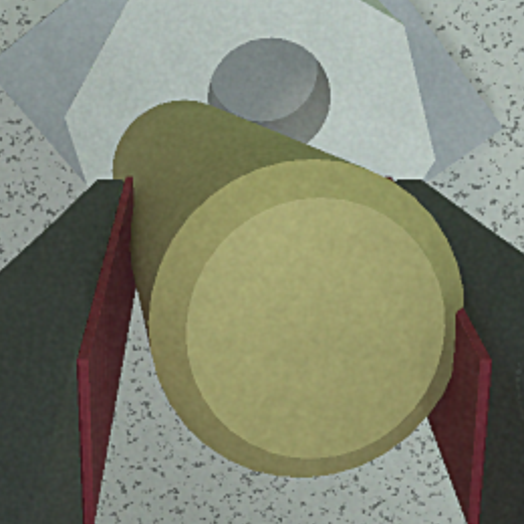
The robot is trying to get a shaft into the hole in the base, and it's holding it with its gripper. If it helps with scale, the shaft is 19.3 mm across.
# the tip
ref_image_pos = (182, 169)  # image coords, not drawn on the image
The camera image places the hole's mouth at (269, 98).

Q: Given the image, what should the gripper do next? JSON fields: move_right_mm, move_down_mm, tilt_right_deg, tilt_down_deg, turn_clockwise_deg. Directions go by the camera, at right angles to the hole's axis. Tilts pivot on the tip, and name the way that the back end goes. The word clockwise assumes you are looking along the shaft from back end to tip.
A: {"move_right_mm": 13.9, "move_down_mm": -0.8, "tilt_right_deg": -7, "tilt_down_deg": 12, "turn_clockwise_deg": 0}

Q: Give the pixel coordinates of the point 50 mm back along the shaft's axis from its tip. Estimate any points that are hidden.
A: (237, 234)

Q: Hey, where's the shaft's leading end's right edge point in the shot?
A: (237, 168)

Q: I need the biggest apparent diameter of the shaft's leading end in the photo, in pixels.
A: 111 px

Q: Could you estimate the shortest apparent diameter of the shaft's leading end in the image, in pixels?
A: 109 px

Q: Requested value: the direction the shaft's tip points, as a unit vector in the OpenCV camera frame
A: [-0.13, -0.06, 0.99]

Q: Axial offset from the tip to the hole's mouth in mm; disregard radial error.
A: Hard to tell from nearly end-on: roughly 27 to 45 mm. A look from the side would help.

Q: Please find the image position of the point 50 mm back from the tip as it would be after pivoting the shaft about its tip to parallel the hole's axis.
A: (165, 349)

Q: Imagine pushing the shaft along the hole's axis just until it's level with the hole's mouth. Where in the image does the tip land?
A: (188, 102)
